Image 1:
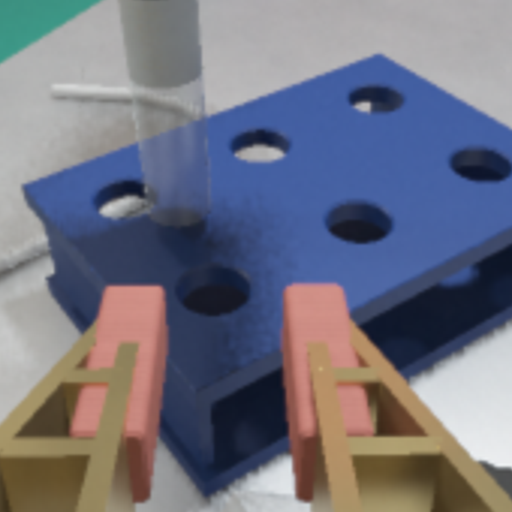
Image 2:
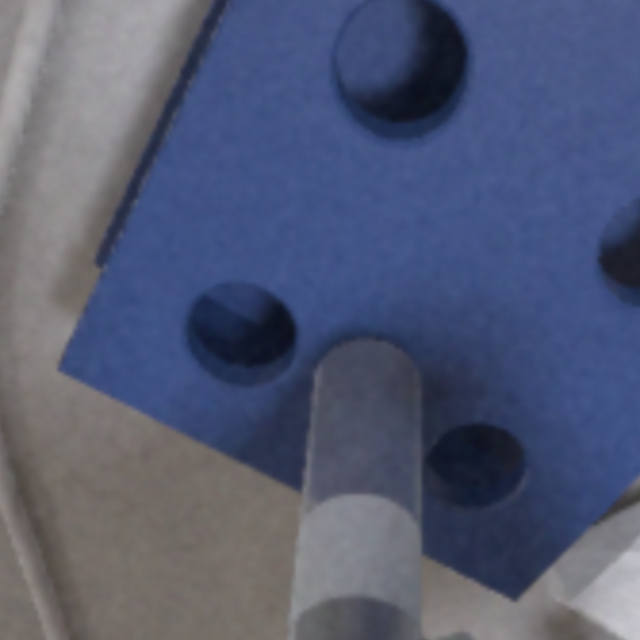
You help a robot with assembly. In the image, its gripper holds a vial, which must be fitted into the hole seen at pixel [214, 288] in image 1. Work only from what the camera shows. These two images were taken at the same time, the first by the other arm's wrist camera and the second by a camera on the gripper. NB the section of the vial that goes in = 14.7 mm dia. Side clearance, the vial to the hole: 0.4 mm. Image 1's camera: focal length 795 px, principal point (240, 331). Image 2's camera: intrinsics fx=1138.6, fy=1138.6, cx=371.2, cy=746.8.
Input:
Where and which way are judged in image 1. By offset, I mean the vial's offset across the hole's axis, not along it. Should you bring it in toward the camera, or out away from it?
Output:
In toward the camera
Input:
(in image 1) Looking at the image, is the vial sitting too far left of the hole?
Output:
Yes
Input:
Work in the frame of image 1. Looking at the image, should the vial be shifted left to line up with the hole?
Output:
No
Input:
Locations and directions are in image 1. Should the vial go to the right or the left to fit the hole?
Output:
It should go to the right.
